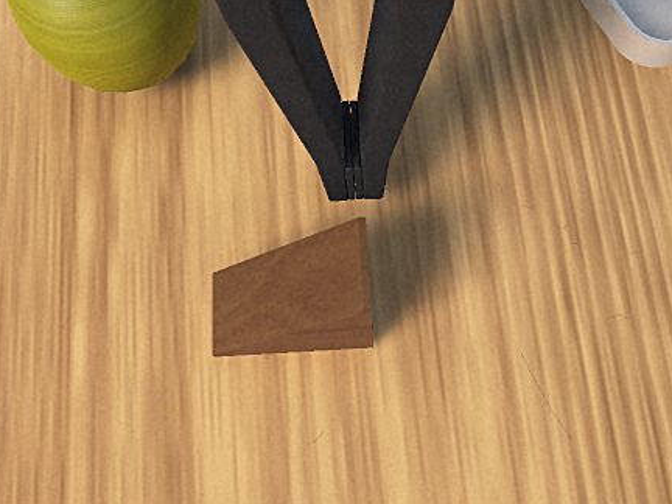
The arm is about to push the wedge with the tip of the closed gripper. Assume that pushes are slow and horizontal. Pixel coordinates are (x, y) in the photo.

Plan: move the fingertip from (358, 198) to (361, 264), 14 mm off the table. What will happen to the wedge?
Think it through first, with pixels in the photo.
In the photo, it goes mostly down.
The center of mass is at (310, 297).
The push's line passes right of the center of mass.
Pushing down, right of the center of mass, turns it clockwise.
Answer: It slides, and turns clockwise by about 25° (seen from above).
